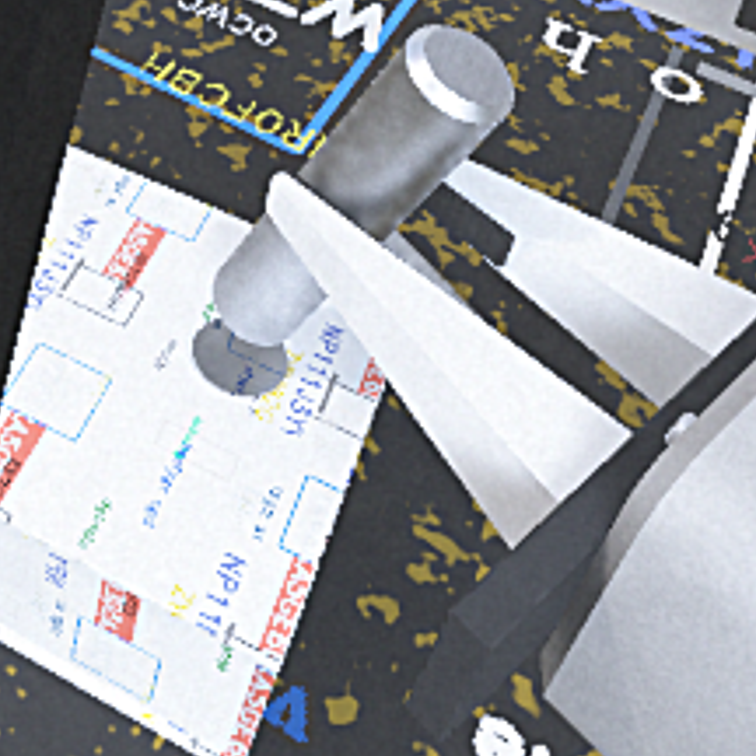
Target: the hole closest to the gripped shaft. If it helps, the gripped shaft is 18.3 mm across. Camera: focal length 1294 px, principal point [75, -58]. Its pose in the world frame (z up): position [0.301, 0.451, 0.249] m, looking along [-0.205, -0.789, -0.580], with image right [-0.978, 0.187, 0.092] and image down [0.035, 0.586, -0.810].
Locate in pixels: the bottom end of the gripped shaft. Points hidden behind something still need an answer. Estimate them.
[251, 305]
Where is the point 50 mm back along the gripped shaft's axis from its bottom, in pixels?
[372, 170]
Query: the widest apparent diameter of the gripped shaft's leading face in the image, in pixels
76 px
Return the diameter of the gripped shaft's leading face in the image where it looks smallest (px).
58 px
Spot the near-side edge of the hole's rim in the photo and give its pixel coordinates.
[230, 390]
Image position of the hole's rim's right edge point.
[289, 366]
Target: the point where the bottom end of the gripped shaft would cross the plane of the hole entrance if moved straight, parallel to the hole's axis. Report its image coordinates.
[244, 333]
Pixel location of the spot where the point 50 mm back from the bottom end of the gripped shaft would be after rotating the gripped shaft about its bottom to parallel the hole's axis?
[301, 117]
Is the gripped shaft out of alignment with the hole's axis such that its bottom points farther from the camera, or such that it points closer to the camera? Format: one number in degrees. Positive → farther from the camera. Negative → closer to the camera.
7
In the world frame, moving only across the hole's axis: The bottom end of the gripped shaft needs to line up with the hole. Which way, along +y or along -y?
+y
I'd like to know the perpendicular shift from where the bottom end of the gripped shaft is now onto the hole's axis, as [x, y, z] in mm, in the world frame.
[1.8, 3.9, 0.0]
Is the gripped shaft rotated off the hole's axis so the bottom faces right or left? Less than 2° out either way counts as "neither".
Left
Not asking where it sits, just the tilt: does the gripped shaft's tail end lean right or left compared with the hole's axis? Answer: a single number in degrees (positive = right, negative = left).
16
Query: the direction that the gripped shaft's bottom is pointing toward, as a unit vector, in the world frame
[0.18, -0.23, -0.96]
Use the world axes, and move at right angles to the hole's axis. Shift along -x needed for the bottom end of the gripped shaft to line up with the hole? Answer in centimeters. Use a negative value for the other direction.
-0.18
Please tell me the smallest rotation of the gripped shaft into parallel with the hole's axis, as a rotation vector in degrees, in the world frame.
[13, 11, 0]
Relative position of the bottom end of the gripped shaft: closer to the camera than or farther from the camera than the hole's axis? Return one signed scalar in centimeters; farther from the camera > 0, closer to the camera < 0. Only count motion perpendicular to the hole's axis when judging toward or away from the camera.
0.43
